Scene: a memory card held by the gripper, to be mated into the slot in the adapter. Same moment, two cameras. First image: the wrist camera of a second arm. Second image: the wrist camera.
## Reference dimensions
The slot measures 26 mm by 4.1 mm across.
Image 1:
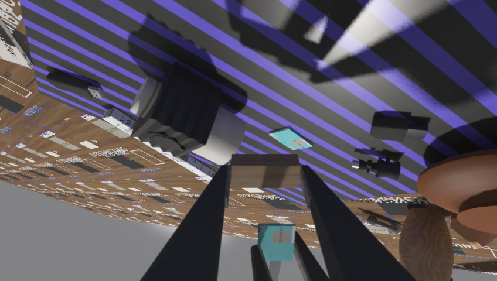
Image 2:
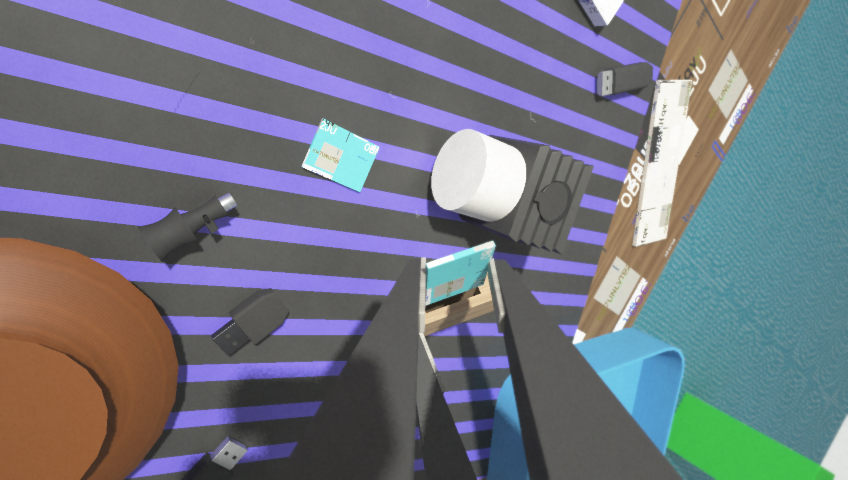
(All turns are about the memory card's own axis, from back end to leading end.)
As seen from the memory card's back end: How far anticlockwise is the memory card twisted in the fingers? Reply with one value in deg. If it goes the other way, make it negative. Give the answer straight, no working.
22
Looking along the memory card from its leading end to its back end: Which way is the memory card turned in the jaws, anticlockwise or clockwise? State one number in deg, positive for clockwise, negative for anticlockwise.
22
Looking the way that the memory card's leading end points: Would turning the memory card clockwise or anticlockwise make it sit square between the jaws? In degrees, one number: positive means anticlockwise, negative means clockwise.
-22
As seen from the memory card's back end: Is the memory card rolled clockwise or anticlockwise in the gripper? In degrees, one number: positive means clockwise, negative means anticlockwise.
-22
